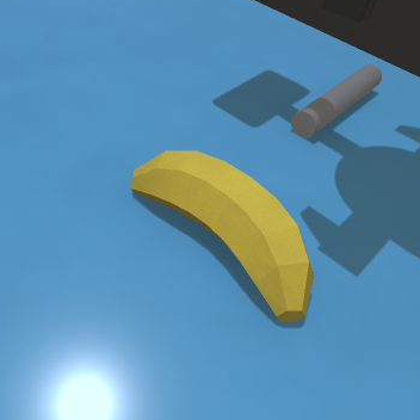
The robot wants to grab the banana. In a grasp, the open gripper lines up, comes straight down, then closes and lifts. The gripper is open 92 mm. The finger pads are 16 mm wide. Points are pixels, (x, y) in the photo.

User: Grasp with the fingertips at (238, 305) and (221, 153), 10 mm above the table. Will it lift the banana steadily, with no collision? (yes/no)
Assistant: yes
